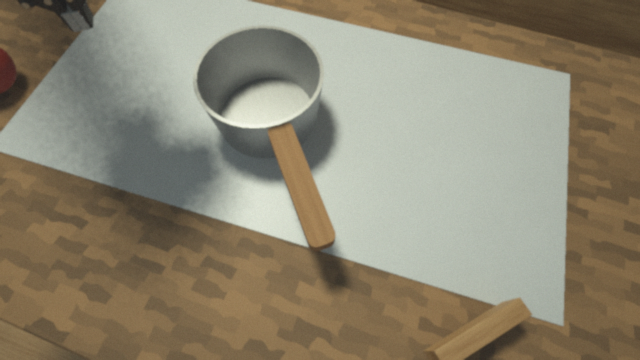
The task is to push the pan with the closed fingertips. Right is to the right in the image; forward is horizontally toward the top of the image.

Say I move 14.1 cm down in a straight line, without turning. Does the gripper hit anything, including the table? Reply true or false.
true
